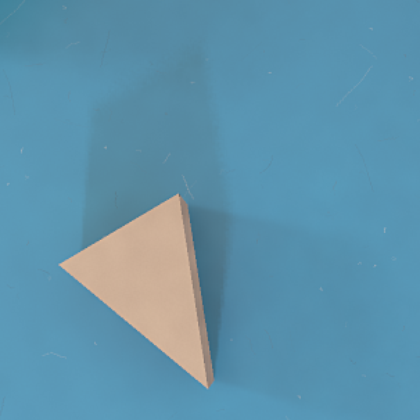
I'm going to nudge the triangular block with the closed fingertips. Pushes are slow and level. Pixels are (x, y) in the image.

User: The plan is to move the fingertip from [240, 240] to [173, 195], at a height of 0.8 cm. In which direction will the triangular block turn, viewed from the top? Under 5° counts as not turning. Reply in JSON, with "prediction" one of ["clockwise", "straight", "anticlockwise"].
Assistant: {"prediction": "anticlockwise"}
